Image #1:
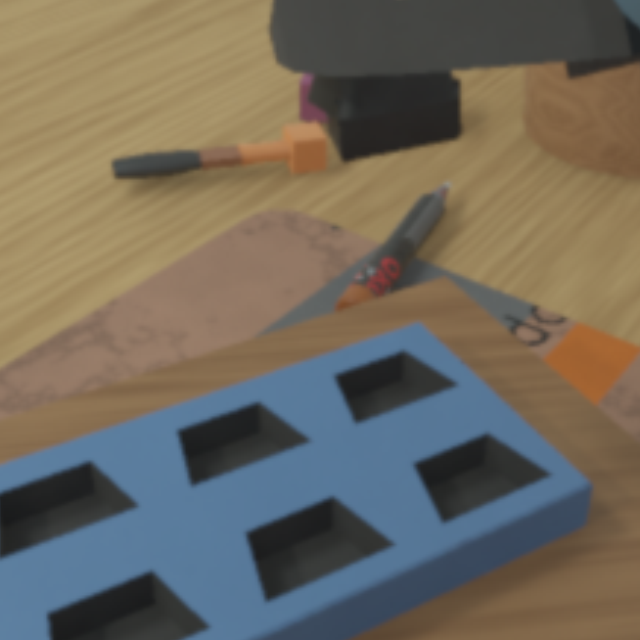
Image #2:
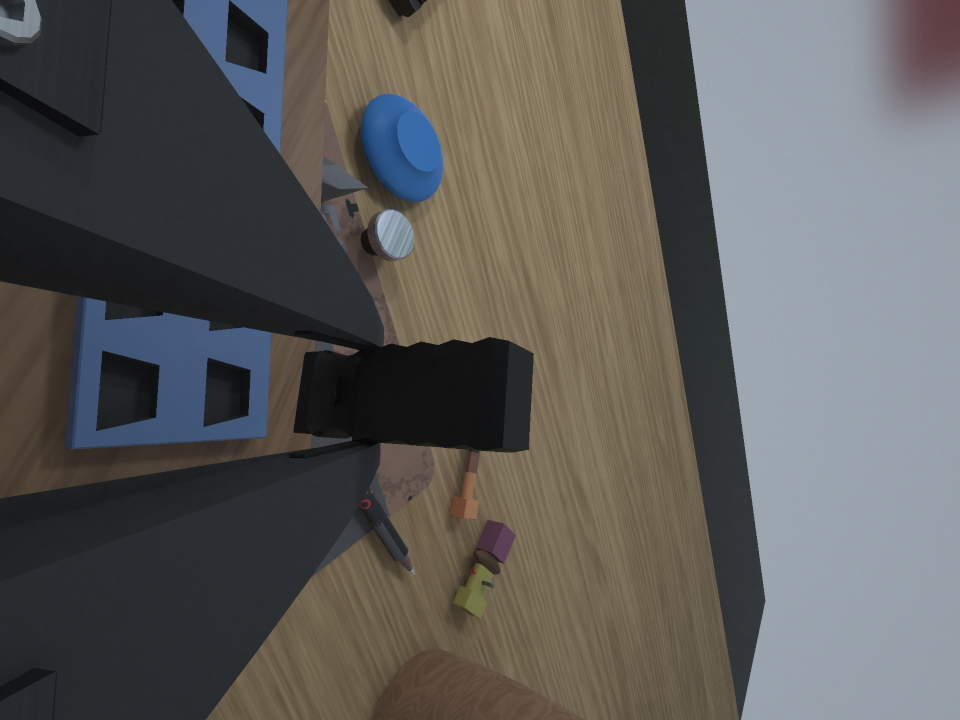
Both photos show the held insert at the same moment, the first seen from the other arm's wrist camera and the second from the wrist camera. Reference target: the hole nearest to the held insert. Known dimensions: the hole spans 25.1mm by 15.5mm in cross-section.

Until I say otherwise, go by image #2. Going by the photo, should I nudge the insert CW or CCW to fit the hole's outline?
Nudge it 7° CCW.

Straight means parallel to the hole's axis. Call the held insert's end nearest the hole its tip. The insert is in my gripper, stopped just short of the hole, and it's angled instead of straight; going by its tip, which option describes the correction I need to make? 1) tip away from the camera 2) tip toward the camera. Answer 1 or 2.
1

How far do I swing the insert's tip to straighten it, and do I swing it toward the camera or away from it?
10°, away from the camera

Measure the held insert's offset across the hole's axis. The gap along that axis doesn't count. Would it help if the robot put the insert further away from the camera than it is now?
No
